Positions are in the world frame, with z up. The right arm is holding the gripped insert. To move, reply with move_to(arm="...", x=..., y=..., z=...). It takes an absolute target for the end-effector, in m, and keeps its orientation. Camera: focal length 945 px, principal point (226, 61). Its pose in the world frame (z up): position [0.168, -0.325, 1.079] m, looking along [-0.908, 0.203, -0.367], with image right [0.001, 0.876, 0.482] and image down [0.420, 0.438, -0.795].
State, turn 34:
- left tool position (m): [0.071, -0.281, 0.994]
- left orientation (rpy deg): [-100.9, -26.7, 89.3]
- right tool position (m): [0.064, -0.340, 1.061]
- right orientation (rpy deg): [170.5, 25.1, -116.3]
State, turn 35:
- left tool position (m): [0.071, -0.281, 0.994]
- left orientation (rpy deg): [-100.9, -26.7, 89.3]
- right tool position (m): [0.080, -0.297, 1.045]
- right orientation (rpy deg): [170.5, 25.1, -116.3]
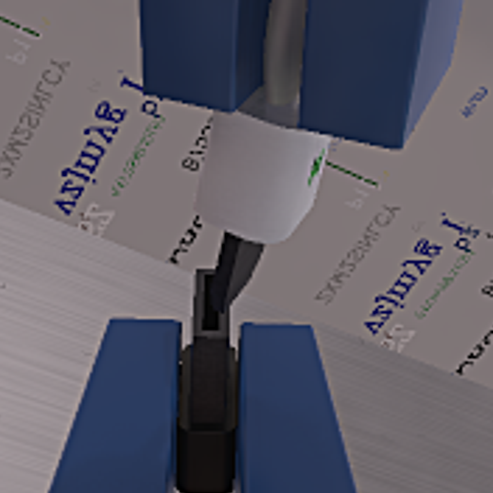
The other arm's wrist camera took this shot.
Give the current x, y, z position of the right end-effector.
[0.080, -0.297, 1.045]

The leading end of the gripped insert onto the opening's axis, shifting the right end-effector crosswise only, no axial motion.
move_to(arm="right", x=0.071, y=-0.299, z=1.044)

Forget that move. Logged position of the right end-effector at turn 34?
[0.064, -0.340, 1.061]
